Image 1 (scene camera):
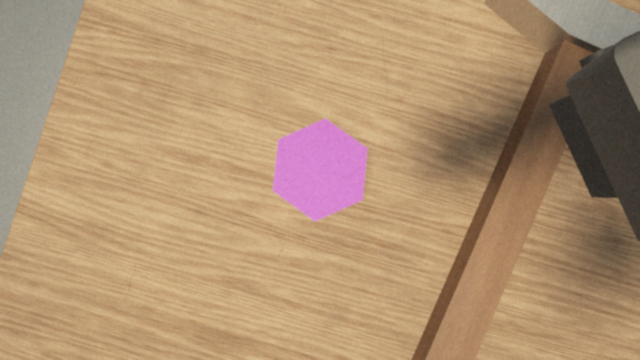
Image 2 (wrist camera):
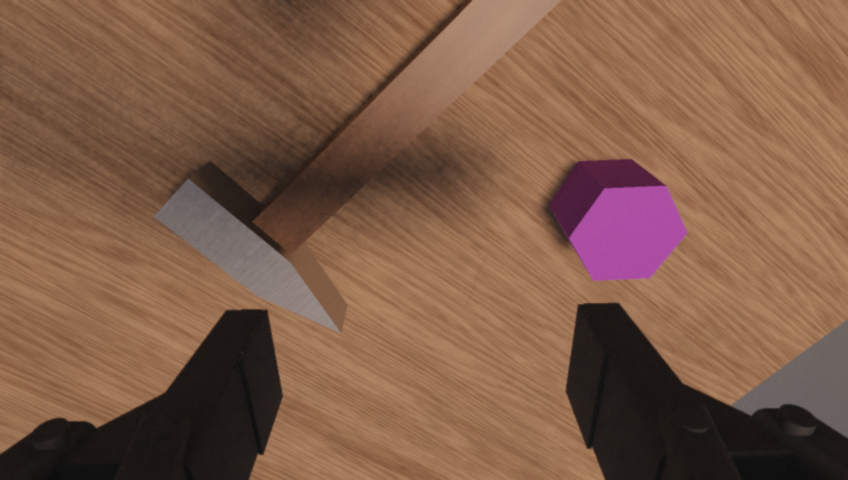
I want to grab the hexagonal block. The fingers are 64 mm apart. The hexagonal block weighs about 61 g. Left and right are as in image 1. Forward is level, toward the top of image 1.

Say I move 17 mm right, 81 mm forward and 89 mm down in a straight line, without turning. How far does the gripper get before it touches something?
All the way
